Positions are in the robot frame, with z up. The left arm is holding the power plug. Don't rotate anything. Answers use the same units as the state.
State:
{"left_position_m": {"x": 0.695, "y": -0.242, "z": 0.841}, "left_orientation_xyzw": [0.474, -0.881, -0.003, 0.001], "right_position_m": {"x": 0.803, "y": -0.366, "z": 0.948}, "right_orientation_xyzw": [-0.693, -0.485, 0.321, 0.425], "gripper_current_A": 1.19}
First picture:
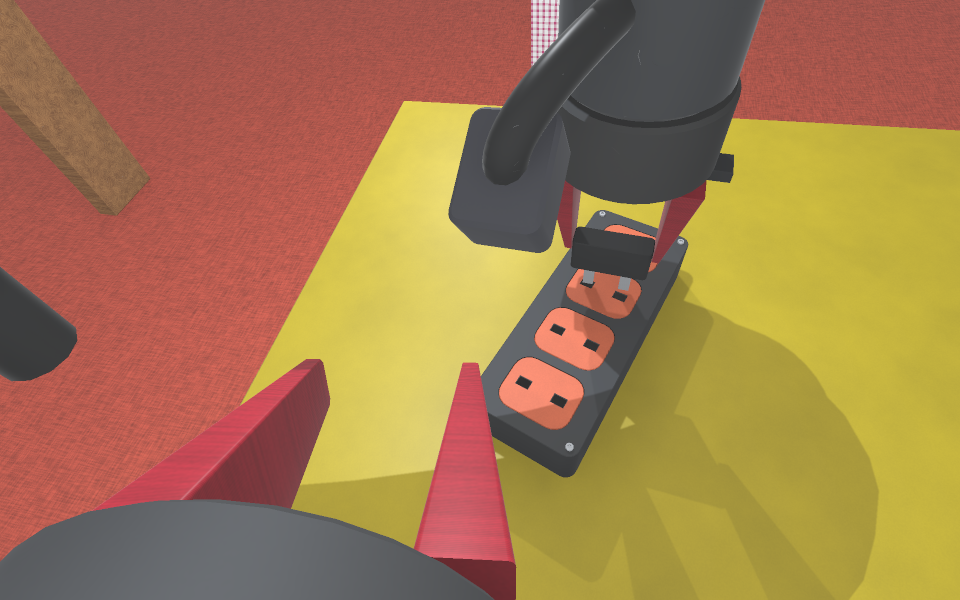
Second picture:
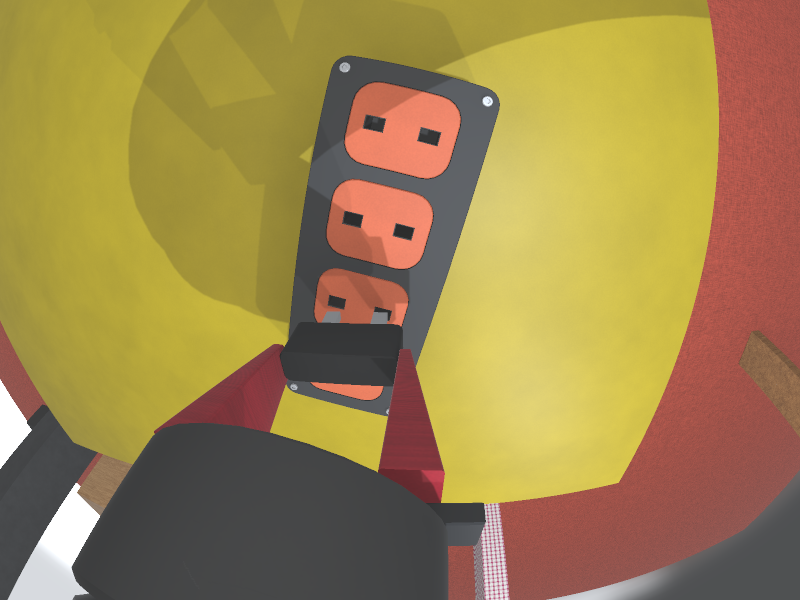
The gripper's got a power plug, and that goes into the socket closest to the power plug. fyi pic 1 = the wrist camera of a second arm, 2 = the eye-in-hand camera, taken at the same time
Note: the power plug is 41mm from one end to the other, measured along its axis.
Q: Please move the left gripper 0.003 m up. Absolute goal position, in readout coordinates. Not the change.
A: {"x": 0.695, "y": -0.242, "z": 0.844}
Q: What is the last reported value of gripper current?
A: 1.19 A
